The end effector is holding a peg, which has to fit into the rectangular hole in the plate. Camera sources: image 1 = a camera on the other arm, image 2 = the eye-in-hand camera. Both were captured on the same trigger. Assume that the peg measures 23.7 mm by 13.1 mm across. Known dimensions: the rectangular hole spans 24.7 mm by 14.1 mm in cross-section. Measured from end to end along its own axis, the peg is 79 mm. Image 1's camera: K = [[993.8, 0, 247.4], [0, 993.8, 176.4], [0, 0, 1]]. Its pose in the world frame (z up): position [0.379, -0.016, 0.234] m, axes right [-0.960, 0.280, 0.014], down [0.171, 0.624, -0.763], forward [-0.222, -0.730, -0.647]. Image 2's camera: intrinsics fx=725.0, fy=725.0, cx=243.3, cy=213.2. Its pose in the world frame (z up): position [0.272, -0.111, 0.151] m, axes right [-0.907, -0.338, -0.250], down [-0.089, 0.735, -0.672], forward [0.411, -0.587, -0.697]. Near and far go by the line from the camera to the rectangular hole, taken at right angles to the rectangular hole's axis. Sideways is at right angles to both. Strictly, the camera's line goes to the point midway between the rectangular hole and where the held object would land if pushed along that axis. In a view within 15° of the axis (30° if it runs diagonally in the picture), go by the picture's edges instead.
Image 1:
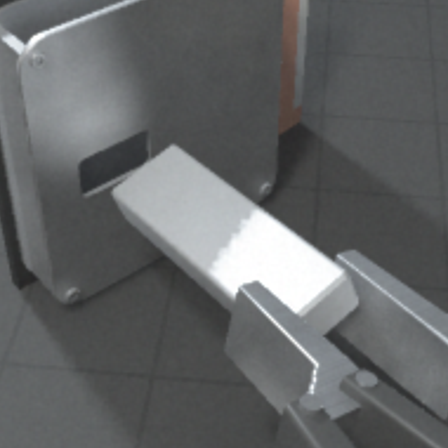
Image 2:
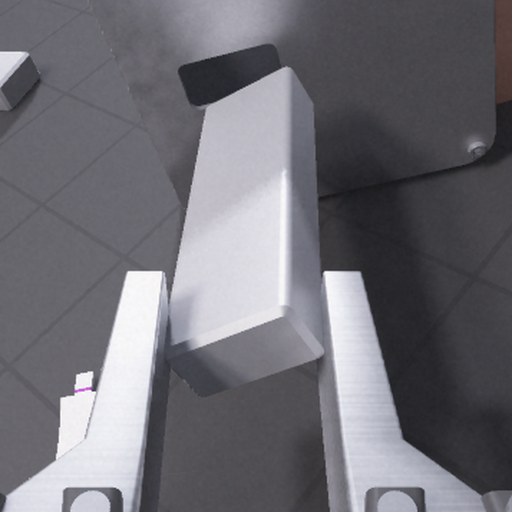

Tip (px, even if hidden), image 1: (149, 180)
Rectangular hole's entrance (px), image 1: (116, 163)
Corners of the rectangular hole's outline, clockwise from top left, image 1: (77, 161), (149, 127), (151, 165), (82, 199)
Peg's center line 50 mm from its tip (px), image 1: (249, 262)
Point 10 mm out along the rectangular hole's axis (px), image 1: (136, 180)
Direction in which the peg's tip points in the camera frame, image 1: [-0.58, -0.41, 0.70]
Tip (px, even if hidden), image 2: (259, 105)
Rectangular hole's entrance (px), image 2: (232, 77)
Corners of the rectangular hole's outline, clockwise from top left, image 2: (175, 66), (274, 41), (287, 88), (192, 111)
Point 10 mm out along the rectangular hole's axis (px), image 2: (233, 102)
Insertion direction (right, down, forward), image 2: [-0.06, -0.71, 0.70]
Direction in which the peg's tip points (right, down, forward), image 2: [0.05, -0.62, 0.79]
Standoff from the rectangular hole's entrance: 0.86 cm
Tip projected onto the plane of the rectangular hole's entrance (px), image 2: (256, 84)
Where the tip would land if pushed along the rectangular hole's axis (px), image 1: (132, 166)

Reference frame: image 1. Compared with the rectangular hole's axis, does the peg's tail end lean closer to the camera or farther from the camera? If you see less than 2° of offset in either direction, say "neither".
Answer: Closer

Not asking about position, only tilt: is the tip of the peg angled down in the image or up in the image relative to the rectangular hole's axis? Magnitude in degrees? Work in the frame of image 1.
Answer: Down, 1°

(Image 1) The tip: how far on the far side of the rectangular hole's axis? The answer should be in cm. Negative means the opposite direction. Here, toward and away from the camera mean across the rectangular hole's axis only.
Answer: 0.61

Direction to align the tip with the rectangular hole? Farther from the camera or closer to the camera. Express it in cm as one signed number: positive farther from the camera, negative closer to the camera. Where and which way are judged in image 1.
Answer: -0.61

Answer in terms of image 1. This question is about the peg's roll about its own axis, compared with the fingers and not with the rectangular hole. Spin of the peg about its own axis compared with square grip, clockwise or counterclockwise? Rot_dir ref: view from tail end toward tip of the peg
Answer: Counterclockwise

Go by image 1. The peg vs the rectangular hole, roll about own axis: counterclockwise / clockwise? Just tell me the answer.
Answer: Counterclockwise
